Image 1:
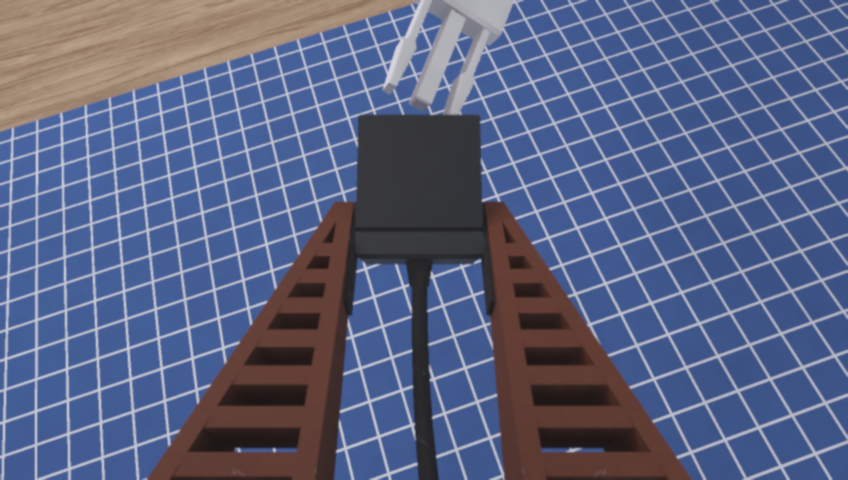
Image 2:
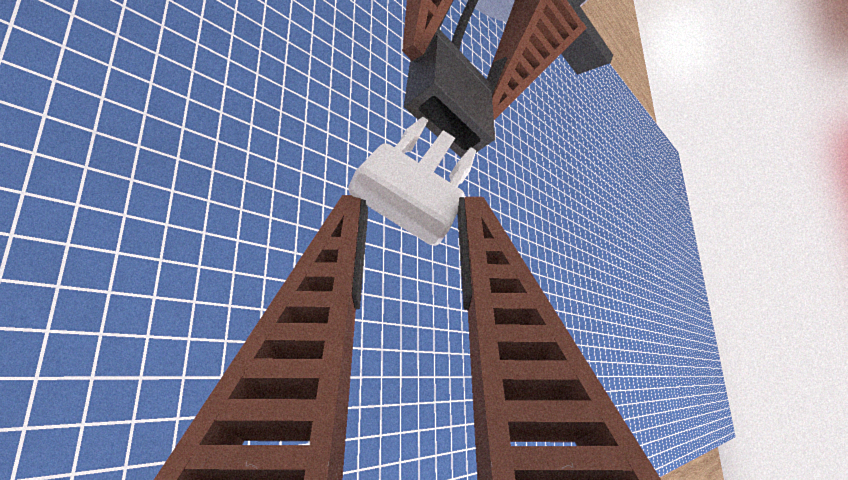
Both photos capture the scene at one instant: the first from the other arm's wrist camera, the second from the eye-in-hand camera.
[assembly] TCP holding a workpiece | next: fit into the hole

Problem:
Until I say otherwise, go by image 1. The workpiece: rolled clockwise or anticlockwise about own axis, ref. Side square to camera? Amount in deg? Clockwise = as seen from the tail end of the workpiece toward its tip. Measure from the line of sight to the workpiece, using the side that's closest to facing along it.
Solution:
Anticlockwise, 11.0°
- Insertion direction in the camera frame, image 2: [0.06, -0.77, 0.63]
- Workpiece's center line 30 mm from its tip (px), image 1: (458, 8)
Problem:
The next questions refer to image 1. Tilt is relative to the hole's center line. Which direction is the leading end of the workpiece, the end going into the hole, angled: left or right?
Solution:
left
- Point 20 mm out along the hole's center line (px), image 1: (419, 53)
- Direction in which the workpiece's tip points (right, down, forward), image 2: [0.30, -0.55, 0.78]
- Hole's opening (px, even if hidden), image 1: (419, 125)
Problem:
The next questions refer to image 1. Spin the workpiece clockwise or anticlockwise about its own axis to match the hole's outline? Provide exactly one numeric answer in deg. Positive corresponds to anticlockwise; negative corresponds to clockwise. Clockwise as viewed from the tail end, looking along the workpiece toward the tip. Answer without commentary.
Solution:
-20.9
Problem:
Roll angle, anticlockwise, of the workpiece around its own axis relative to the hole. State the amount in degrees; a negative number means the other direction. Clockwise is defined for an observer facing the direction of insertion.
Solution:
20.9
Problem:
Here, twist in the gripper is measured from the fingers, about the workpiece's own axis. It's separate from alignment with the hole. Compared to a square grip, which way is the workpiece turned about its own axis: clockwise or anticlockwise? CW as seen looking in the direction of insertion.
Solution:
Clockwise
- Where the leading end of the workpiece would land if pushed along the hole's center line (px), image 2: (445, 128)
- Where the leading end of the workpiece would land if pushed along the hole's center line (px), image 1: (419, 129)
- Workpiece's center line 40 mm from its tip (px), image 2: (402, 202)
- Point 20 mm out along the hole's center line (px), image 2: (449, 166)
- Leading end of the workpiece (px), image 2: (444, 141)
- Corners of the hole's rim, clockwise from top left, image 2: (416, 108), (434, 94), (482, 140), (465, 152)
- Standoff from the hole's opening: 7 mm
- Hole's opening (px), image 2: (450, 124)
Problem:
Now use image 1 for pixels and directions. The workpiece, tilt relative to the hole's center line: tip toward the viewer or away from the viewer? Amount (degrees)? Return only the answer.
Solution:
Away, 0.5°
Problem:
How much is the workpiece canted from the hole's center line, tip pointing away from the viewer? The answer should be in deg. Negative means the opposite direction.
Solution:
0.5
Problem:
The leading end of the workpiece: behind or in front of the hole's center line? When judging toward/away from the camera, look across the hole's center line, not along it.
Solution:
Behind
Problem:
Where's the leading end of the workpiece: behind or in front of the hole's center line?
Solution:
Behind
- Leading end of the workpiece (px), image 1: (419, 105)
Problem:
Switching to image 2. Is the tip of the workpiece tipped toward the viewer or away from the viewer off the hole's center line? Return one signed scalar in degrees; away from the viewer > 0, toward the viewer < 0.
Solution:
15.9
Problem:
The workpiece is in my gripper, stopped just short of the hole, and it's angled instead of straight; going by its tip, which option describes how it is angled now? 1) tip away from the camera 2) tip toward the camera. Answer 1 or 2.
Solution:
1
